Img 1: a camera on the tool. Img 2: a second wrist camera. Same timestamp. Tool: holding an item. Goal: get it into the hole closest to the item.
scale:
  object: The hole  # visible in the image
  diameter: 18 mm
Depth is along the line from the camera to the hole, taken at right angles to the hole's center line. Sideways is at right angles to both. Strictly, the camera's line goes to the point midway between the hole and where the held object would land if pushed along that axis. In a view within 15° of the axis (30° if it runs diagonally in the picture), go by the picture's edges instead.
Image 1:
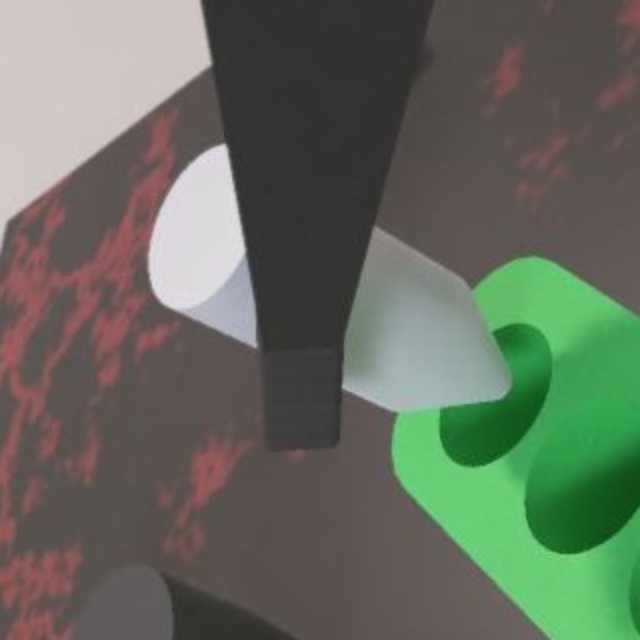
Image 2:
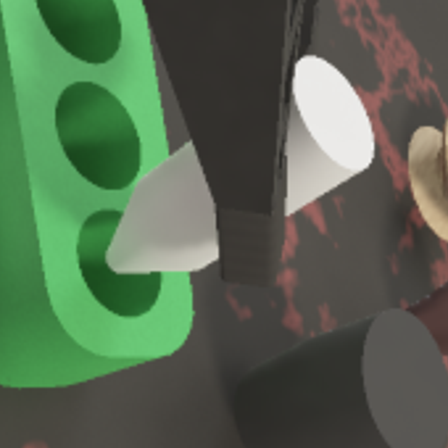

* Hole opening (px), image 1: (493, 395)
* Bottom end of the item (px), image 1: (498, 383)
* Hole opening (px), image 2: (120, 263)
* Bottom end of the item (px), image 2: (115, 261)
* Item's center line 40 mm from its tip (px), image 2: (298, 138)
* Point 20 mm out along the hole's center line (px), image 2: (207, 226)
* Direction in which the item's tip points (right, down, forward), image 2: [-0.70, 0.28, 0.66]
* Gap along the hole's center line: 0.4 mm
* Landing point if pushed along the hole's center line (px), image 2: (113, 262)
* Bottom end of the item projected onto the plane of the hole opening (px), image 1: (501, 385)
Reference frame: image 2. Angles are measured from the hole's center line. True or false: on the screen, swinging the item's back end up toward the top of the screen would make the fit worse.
True
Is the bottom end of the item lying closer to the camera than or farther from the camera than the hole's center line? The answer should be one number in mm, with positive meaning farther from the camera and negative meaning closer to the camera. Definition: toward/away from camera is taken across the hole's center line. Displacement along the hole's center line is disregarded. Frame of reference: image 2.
-1.3
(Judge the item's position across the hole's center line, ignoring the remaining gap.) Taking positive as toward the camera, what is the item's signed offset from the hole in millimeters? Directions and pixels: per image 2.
+1.3 mm
